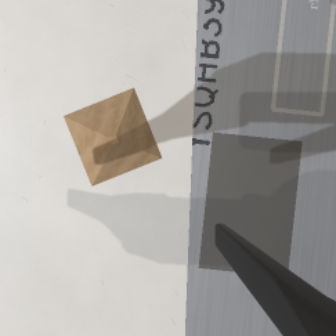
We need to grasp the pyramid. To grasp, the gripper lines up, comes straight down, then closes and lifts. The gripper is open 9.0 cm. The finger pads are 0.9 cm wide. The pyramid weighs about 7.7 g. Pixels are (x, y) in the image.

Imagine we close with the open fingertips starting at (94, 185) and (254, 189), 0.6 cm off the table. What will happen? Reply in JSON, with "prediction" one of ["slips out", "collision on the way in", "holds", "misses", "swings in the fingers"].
{"prediction": "misses"}
